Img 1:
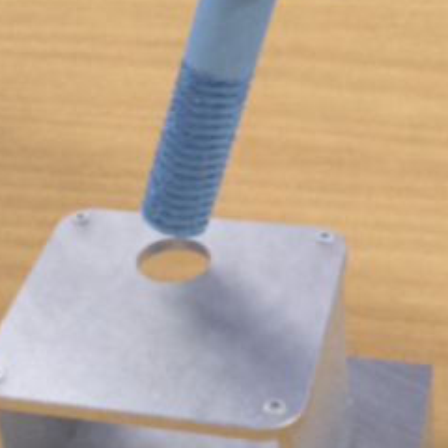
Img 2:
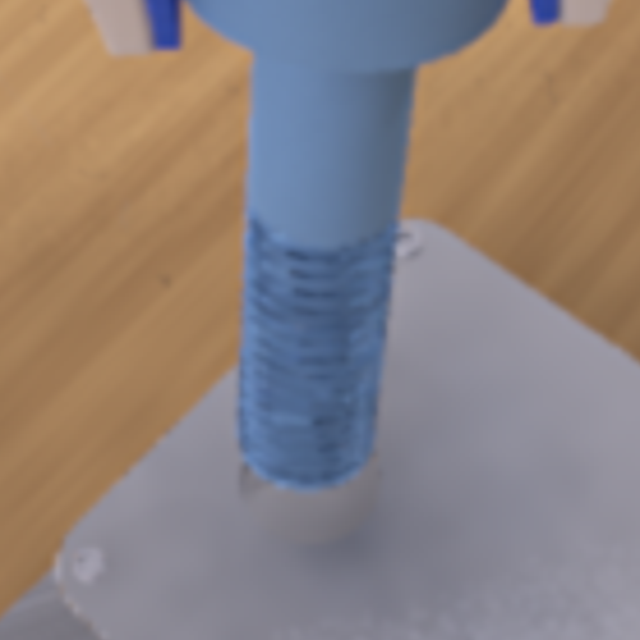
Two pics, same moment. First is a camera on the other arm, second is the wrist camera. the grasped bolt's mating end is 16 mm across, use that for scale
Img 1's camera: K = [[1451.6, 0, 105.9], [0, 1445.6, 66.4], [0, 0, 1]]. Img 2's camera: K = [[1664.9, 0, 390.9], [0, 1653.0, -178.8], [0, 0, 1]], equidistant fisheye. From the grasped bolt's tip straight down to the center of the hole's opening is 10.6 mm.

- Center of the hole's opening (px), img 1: (173, 259)
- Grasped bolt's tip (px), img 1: (173, 219)
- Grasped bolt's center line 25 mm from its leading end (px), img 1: (200, 124)
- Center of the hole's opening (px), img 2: (310, 479)
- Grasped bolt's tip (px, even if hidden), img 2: (304, 441)
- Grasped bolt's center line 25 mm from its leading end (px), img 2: (316, 297)
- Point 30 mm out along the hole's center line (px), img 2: (292, 388)
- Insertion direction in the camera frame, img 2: [0.02, 0.67, 0.75]
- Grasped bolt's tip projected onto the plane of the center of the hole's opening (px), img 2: (310, 471)
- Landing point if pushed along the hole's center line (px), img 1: (177, 258)
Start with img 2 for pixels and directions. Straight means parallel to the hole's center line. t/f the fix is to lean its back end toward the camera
true
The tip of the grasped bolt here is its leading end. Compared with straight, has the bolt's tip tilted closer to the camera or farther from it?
Closer to the camera.
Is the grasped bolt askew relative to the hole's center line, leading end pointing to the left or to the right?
Left
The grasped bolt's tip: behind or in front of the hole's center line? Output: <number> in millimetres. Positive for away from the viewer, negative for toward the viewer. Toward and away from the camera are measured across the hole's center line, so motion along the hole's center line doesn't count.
1
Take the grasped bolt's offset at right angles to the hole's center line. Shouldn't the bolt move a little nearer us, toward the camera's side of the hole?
Yes
